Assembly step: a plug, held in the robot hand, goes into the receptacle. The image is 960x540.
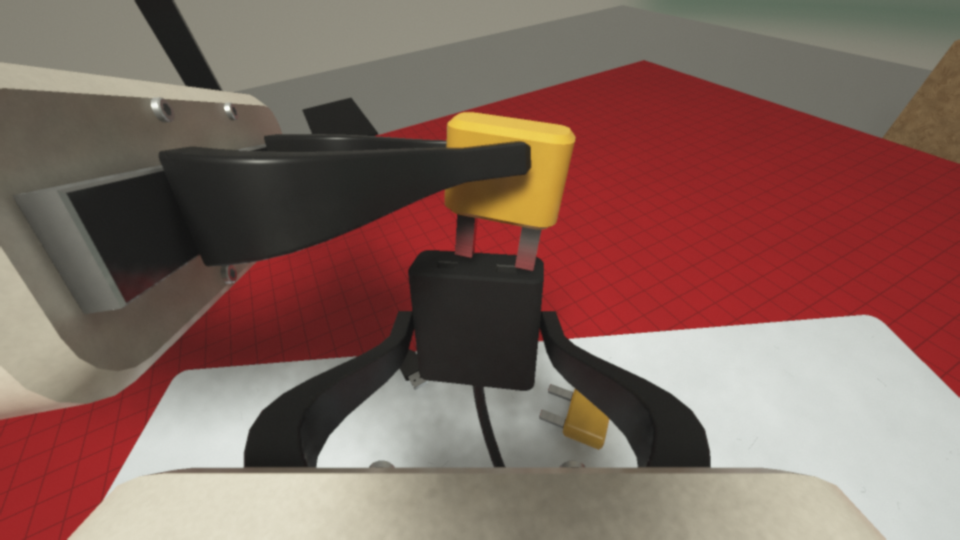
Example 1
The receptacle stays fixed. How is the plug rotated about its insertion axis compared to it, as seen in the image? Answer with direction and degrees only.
clockwise 6 degrees
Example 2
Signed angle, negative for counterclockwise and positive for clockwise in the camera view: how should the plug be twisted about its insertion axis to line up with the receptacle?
-6°
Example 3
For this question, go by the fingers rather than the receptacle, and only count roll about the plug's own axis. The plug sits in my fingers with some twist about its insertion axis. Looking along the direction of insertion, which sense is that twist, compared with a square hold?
Clockwise
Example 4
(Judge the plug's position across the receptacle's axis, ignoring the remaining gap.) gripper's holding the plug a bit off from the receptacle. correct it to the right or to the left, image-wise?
to the left
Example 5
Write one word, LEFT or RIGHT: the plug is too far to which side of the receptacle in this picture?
RIGHT
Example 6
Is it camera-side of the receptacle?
Yes.
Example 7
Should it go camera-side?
No.
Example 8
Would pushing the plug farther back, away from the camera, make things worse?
No
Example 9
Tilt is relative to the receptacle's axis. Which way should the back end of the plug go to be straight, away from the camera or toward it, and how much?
Away from the camera, 5 degrees.
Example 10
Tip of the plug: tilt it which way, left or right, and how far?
5° to the right
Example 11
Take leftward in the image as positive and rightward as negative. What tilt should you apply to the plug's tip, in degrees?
-5°
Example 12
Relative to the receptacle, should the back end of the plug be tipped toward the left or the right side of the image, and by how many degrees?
Toward the left side, 5 degrees
